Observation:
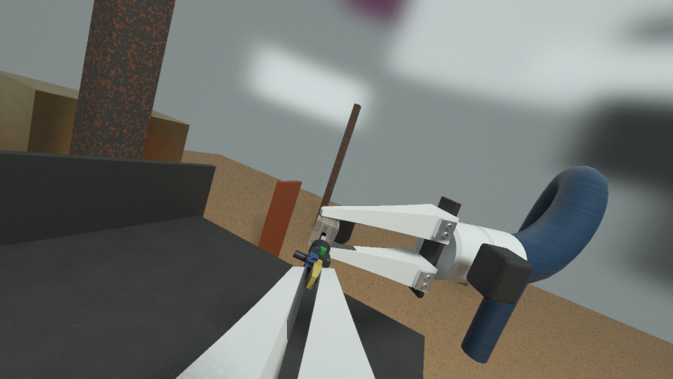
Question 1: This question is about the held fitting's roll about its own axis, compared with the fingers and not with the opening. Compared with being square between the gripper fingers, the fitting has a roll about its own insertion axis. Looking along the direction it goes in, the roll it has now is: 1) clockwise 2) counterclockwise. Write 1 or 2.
1
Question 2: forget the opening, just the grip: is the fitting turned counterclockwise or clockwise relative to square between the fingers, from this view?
clockwise
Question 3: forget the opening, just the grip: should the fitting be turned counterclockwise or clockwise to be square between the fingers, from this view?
counterclockwise
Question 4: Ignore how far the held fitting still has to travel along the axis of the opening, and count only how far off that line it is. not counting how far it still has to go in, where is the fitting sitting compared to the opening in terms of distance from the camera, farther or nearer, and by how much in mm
nearer, 6.8 mm
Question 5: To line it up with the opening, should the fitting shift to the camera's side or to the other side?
the other side
